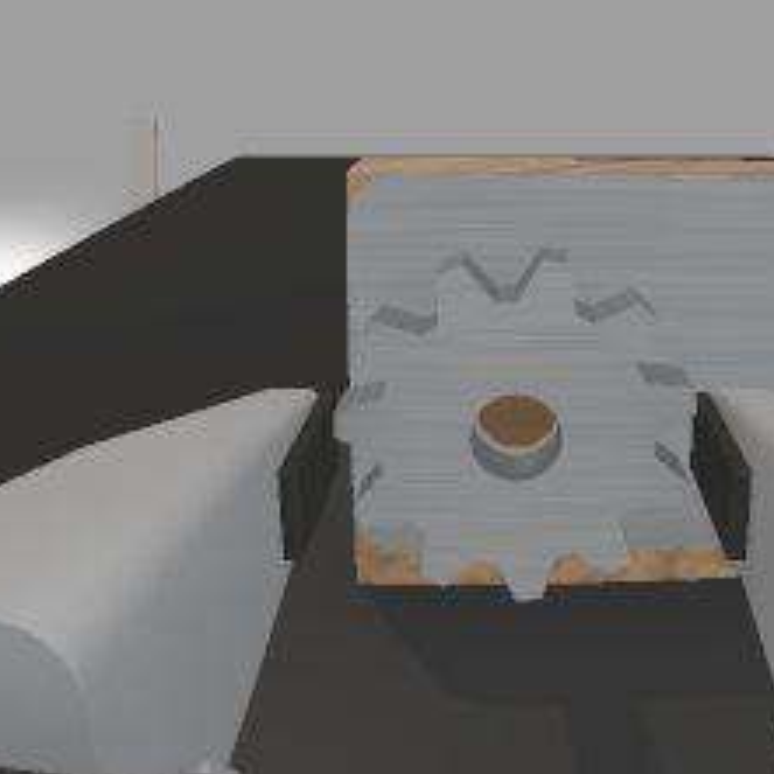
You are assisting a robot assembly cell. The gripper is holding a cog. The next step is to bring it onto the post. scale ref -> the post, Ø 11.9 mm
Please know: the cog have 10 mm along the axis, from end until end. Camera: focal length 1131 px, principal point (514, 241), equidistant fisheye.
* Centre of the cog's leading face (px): (516, 414)
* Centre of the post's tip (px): (517, 408)
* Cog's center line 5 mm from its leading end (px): (516, 426)
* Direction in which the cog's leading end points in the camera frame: [0.00, -0.17, 0.98]
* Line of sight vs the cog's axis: 19 degrees
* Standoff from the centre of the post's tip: 6.1 mm
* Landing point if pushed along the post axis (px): (514, 402)
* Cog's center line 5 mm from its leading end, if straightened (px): (517, 425)

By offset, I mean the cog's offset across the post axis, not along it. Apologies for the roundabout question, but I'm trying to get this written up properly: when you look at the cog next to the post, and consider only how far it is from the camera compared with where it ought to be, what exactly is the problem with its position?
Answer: It's too close to the camera

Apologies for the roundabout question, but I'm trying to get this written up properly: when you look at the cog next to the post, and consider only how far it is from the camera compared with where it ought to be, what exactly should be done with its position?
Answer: Move it farther from the camera

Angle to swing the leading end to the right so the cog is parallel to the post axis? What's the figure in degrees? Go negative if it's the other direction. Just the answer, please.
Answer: -3
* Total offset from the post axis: 1.1 mm
